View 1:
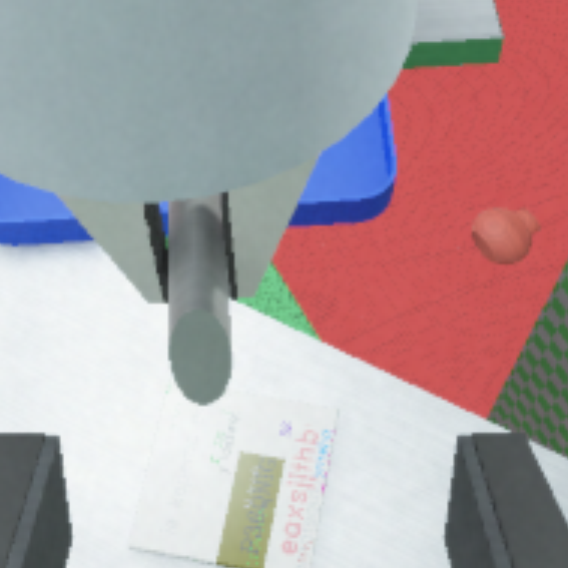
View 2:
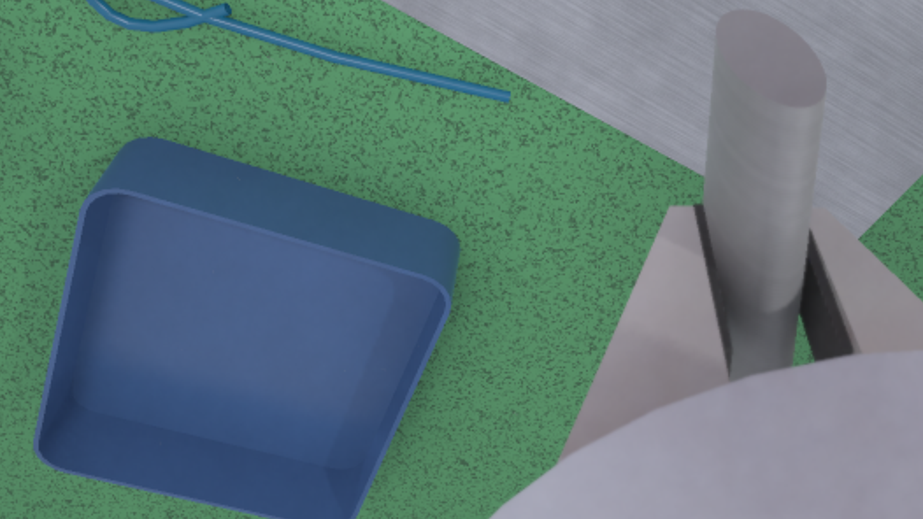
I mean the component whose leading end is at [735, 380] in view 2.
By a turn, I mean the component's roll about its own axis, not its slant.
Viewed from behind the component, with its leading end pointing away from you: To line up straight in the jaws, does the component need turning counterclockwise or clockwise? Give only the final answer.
Clockwise
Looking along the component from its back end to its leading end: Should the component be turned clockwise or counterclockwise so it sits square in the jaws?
Clockwise
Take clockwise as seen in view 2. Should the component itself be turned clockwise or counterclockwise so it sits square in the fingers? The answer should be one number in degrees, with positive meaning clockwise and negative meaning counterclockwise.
2
